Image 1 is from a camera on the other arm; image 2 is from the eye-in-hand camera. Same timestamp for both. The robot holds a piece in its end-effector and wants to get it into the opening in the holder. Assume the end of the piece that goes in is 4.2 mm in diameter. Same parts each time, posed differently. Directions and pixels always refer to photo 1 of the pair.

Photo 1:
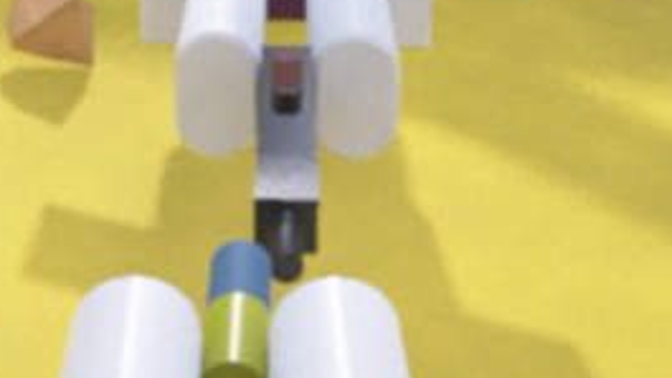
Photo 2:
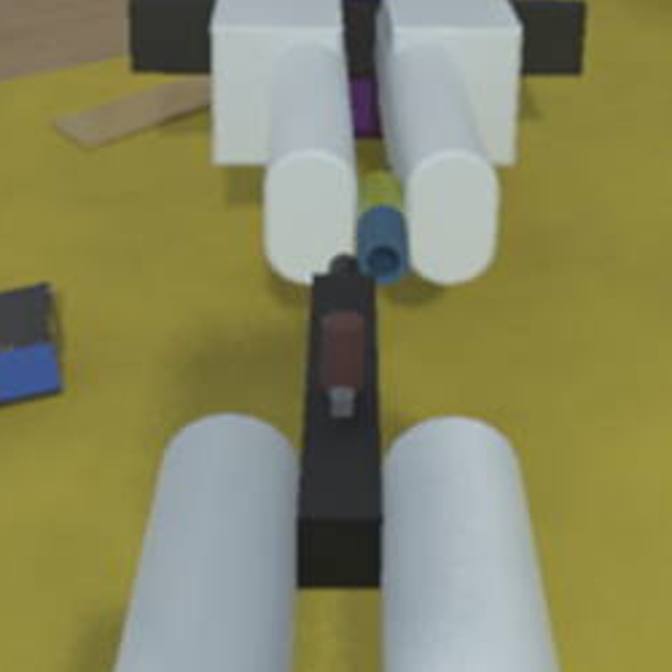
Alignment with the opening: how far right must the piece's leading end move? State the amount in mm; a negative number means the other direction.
-5

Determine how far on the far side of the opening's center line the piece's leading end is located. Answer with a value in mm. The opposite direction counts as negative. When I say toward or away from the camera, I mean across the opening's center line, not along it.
1

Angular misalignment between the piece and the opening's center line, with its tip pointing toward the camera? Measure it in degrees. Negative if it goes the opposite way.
0
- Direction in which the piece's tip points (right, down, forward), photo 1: [-0.03, 0.34, -0.94]

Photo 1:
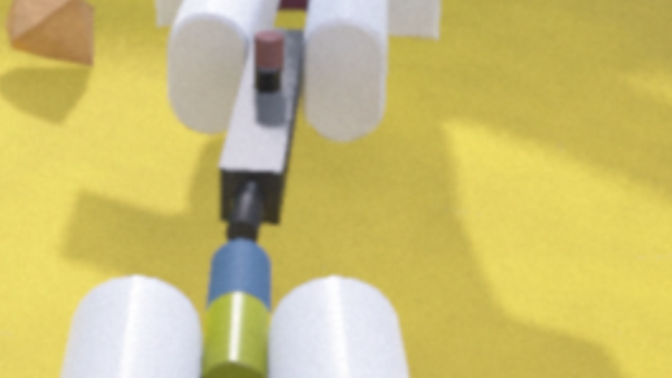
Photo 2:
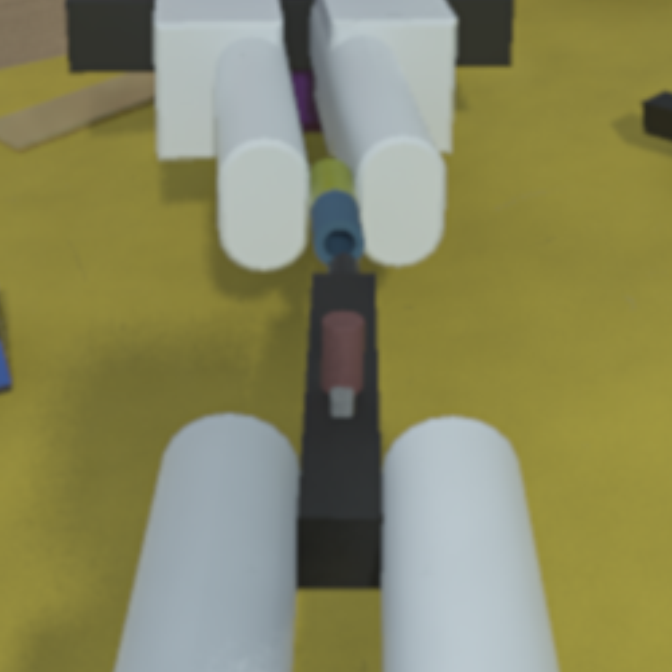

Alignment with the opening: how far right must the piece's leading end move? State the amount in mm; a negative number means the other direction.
0

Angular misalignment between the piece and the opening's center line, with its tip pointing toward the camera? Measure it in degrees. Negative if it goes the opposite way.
0
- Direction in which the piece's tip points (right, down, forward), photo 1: [-0.10, 0.33, -0.94]

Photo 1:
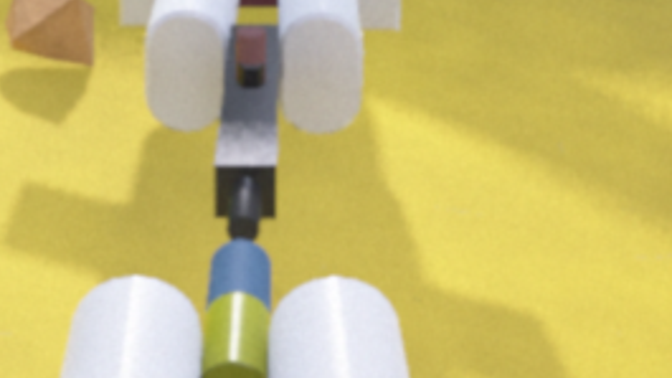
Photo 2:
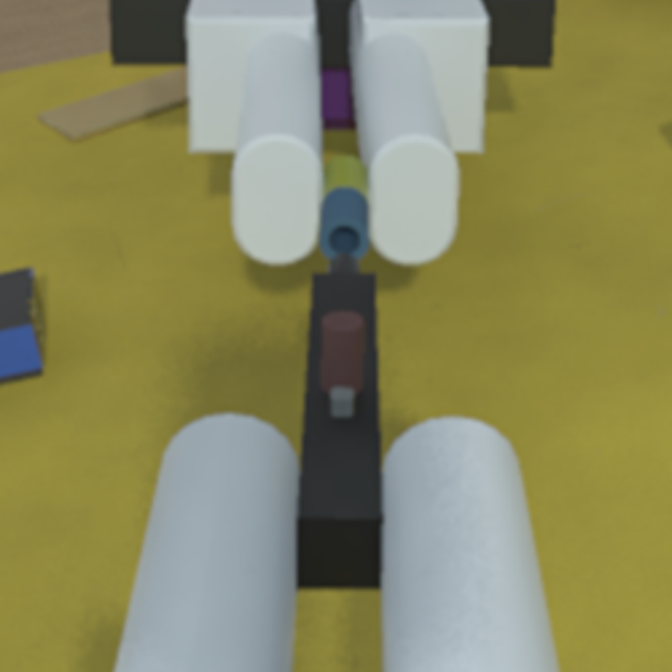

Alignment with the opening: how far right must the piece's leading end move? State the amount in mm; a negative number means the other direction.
0

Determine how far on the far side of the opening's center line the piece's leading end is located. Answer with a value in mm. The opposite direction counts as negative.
0

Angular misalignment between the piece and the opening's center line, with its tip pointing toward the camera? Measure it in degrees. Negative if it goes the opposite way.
0
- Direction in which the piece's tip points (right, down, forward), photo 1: [-0.03, 0.34, -0.94]

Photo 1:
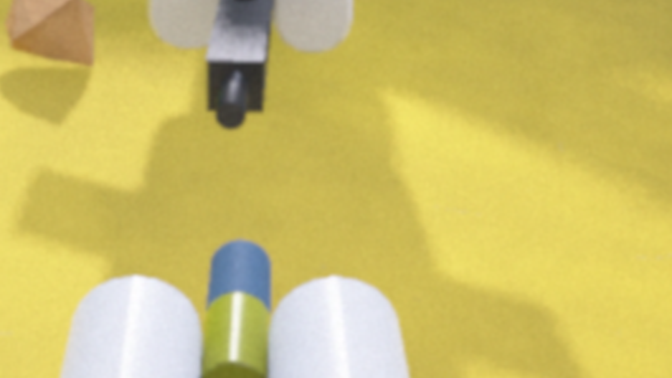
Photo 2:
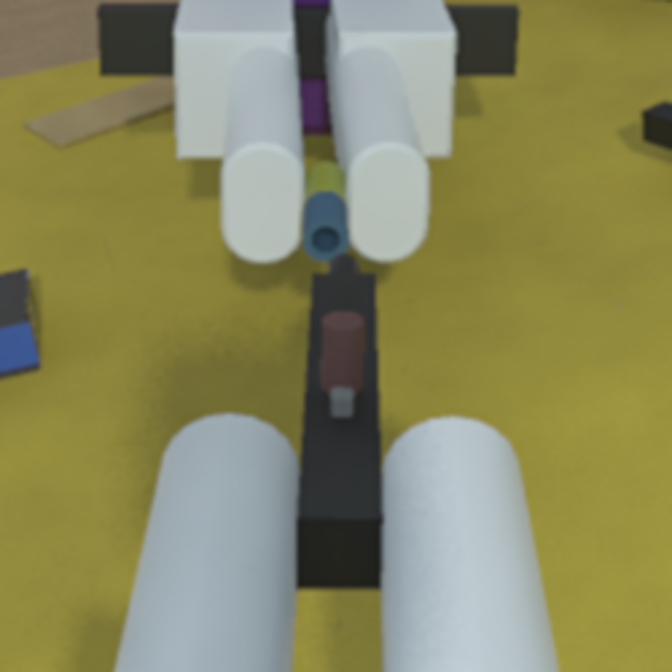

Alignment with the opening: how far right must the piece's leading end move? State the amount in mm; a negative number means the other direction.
3

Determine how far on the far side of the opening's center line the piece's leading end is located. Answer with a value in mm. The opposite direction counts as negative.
-8
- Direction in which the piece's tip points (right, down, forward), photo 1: [-0.05, 0.34, -0.94]

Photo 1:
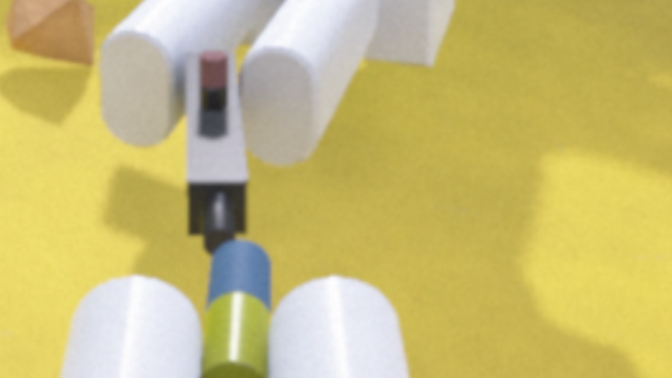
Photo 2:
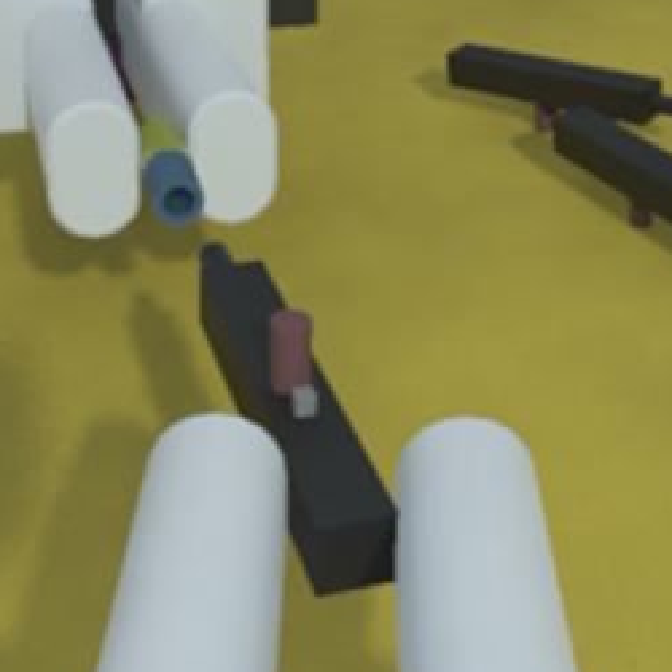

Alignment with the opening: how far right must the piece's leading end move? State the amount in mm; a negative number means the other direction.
3

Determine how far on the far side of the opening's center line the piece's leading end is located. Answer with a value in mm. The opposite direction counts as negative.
3

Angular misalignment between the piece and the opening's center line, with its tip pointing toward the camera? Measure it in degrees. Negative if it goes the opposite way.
3
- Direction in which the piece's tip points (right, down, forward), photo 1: [0.04, 0.30, -0.95]

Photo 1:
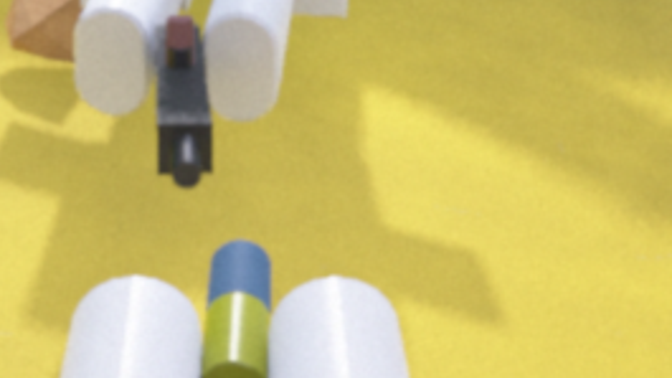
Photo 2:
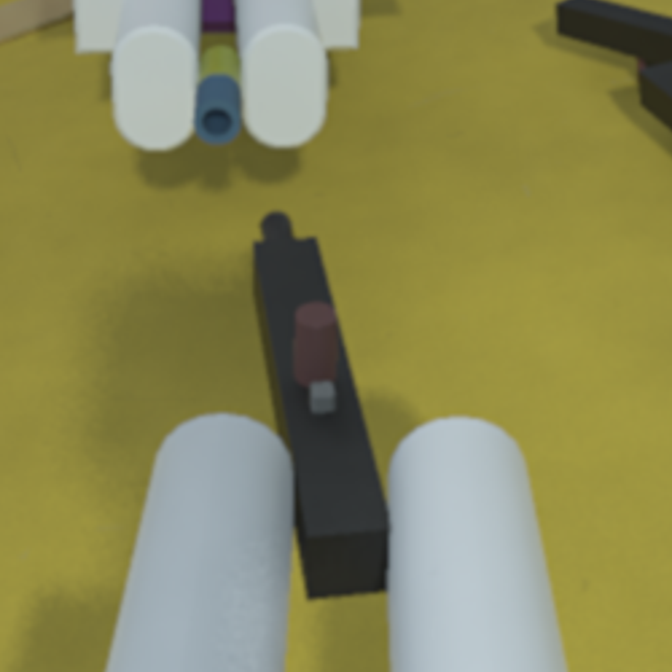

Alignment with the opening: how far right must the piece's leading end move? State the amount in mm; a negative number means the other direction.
8

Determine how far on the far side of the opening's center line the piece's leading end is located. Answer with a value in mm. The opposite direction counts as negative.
4

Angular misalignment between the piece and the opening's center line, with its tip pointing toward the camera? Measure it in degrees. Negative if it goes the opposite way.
5
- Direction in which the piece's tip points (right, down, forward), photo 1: [0.07, 0.26, -0.96]
